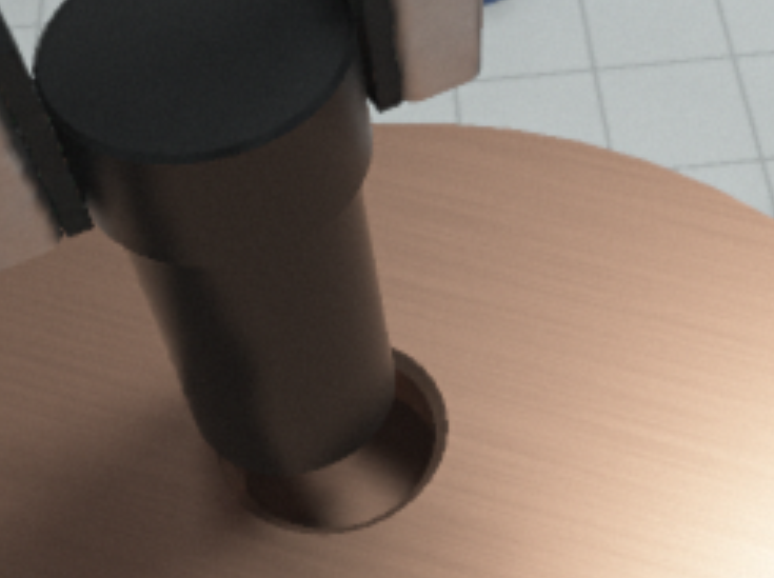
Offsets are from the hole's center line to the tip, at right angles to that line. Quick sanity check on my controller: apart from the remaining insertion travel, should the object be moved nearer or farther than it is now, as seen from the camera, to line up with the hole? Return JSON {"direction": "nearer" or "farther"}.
{"direction": "nearer"}
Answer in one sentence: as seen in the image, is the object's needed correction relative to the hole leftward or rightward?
Its needed correction is rightward.
